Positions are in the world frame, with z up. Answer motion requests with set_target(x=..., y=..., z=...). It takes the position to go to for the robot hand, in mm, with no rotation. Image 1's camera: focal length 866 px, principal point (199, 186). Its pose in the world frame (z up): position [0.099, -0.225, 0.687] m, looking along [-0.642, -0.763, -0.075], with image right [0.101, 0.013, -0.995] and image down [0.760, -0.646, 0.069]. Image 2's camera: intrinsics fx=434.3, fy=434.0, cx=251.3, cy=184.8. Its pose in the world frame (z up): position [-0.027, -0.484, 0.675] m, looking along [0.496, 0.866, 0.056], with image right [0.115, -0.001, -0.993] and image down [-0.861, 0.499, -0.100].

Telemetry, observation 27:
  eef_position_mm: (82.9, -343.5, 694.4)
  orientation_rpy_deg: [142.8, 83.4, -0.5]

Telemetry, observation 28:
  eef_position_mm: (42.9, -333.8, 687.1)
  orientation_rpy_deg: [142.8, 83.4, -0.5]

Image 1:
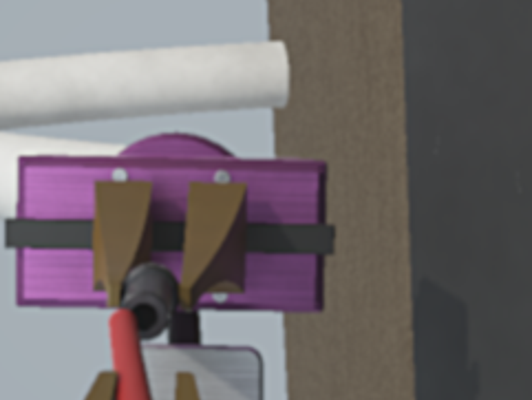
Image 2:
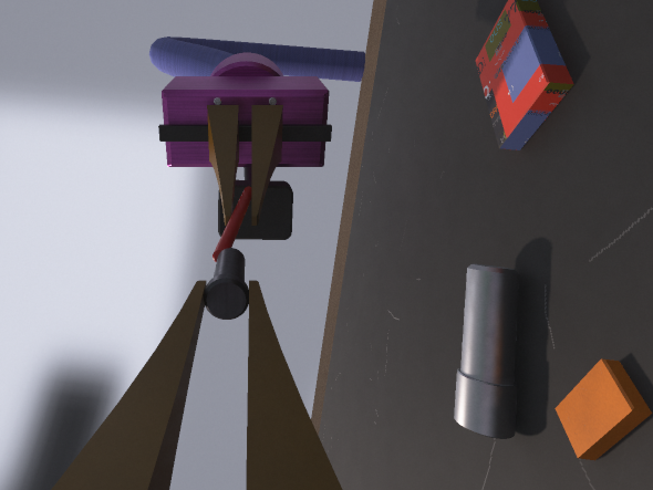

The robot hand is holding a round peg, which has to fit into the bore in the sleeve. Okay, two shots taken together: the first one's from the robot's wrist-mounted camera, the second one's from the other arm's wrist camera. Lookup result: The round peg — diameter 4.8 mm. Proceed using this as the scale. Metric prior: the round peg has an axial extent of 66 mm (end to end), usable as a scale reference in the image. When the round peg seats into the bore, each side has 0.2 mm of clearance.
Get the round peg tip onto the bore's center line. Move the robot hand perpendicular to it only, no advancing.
set_target(x=42.7, y=-333.3, z=683.4)

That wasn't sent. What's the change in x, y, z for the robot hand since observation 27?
(-40.0, 9.7, -7.3)
